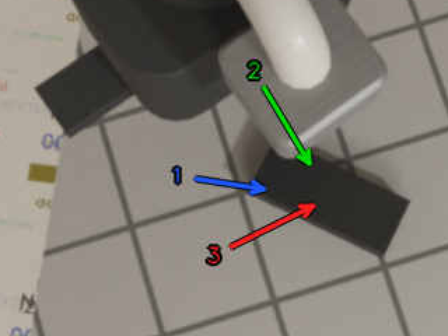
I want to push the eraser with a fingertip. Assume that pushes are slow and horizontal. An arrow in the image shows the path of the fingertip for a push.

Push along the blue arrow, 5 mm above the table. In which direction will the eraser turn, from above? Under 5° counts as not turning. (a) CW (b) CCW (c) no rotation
c

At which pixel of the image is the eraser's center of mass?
[329, 197]

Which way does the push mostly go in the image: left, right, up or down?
right

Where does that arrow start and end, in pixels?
From [196, 178] to [263, 189]
